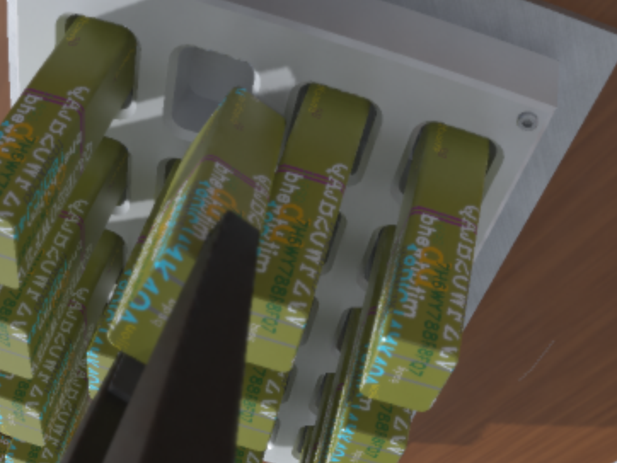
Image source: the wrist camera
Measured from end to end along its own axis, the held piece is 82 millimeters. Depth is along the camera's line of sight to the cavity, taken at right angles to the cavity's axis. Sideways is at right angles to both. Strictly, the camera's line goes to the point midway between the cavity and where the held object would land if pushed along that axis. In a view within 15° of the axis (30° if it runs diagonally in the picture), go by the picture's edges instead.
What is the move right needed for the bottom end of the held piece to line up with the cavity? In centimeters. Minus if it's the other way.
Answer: -1.0
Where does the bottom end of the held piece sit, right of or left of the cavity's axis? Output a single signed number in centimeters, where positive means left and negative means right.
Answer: -1.0
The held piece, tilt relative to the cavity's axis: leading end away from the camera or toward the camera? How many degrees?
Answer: 21° away
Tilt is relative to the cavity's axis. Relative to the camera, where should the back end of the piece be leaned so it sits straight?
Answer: Away from the camera
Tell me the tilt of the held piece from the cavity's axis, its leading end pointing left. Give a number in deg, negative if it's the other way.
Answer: 1
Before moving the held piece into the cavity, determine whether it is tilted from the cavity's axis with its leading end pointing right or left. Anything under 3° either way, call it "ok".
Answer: ok
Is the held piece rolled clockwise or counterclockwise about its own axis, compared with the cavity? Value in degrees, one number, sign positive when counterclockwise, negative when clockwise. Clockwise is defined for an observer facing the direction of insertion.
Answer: -22
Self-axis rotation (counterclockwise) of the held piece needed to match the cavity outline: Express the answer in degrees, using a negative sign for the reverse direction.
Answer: 22
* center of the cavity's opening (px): x=209, y=100
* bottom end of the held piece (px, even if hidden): x=235, y=137
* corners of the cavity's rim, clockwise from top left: x=177, y=46, x=255, y=69, x=239, y=150, x=167, y=129
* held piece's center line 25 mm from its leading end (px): x=220, y=179
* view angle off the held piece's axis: 24°
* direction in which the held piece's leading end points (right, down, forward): [-0.09, -0.53, 0.84]
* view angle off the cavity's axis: 43°
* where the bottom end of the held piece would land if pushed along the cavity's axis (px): x=246, y=112
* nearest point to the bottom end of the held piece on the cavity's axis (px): x=196, y=125
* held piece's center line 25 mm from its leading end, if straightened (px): x=204, y=206
